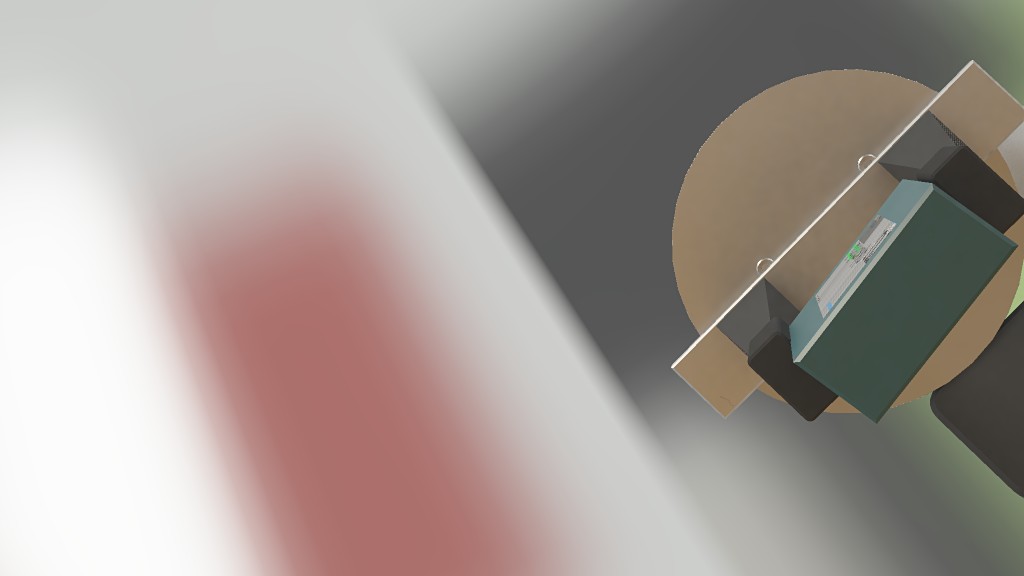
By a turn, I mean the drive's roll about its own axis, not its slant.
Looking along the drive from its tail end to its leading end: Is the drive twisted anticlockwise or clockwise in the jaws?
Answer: clockwise
